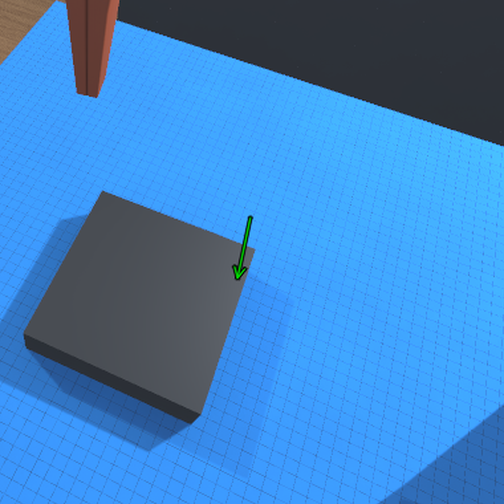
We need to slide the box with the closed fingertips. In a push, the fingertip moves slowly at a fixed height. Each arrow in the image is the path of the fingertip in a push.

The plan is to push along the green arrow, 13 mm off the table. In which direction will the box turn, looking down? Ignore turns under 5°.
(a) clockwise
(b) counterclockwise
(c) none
a
